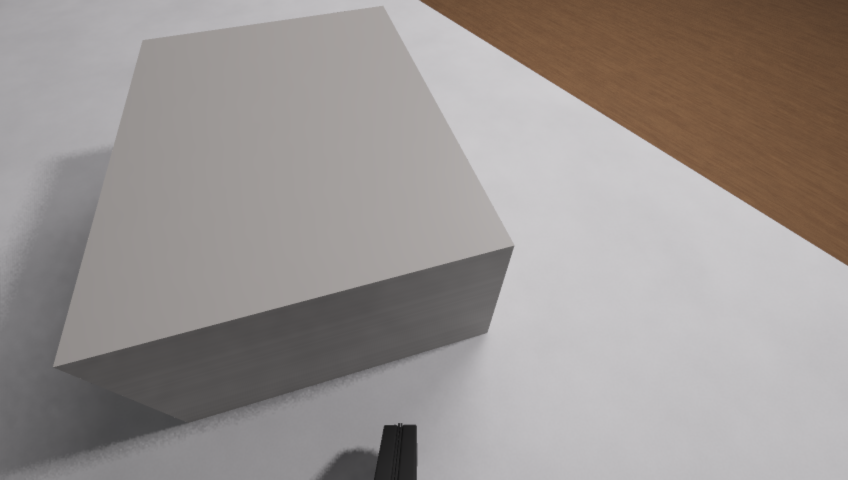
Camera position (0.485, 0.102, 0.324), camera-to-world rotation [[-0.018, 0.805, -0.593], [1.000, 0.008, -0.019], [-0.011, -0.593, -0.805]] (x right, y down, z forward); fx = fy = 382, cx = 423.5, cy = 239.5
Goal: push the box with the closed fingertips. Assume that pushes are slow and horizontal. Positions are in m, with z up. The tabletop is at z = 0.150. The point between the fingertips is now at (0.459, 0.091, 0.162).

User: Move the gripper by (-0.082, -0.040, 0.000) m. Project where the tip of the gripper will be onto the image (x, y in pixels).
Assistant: (330, 256)

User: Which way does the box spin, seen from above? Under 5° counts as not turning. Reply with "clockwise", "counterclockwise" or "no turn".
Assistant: no turn

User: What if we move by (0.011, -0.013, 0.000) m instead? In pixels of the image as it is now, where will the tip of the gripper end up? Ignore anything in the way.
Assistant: (362, 470)

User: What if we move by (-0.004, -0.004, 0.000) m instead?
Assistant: (392, 426)
